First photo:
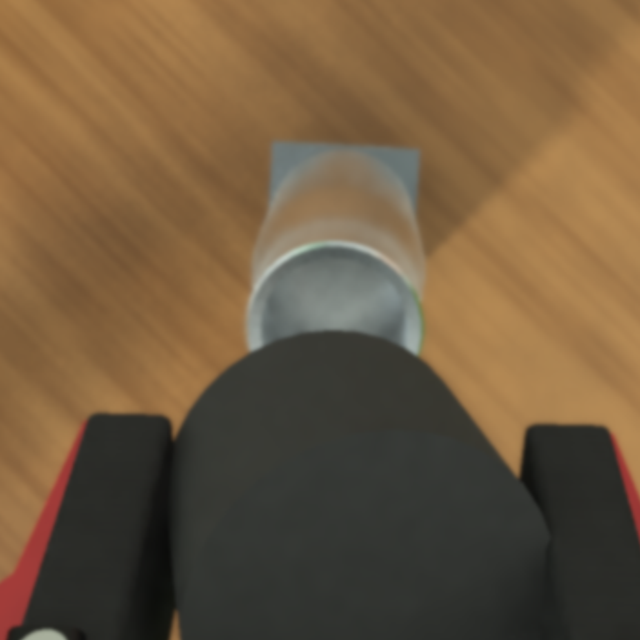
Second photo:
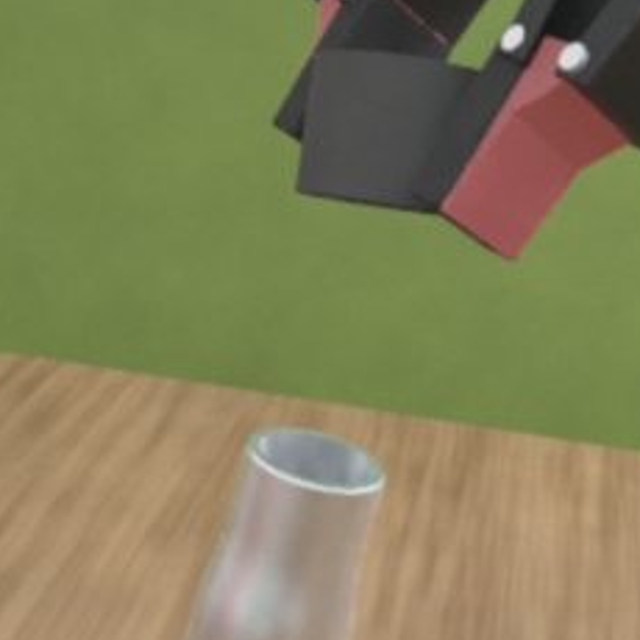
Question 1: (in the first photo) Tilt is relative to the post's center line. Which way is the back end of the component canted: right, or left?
It's canted right.
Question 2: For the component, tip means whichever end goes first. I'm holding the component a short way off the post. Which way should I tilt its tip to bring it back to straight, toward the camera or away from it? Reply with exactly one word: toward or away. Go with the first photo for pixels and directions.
away
